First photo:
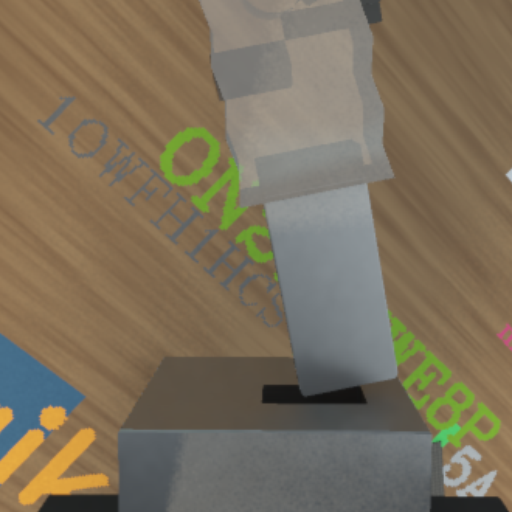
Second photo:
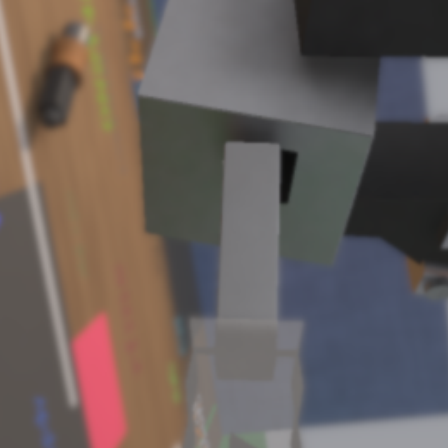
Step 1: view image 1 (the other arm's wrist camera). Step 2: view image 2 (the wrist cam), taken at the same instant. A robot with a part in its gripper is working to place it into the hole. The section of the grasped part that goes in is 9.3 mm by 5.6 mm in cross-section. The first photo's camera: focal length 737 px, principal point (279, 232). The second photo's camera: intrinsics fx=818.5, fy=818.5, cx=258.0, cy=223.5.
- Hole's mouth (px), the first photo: (313, 394)
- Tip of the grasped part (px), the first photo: (345, 375)
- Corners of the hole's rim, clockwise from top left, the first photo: (262, 384), (360, 385), (367, 404), (261, 403)
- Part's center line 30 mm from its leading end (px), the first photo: (289, 62)
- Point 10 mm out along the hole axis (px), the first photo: (314, 289)
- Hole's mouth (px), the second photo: (266, 174)
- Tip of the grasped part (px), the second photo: (251, 163)
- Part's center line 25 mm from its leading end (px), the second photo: (244, 401)
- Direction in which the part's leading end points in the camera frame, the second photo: [0.03, -0.92, 0.39]
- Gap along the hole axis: 1.3 mm
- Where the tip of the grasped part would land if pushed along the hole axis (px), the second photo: (253, 153)
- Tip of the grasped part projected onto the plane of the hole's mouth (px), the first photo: (345, 389)
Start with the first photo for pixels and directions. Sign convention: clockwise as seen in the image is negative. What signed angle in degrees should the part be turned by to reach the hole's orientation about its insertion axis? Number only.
-3
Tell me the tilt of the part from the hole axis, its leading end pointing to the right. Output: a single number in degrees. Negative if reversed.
10
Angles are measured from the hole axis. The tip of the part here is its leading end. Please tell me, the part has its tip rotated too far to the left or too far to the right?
Too far to the right.
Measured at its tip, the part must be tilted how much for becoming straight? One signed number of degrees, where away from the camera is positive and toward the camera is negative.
-9°
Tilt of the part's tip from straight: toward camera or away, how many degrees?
Away, 9°
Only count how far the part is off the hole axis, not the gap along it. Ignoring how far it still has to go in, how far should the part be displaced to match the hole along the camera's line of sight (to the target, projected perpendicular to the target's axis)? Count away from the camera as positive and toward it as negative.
-1.9 mm
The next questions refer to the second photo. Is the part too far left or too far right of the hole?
left
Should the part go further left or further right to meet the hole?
right
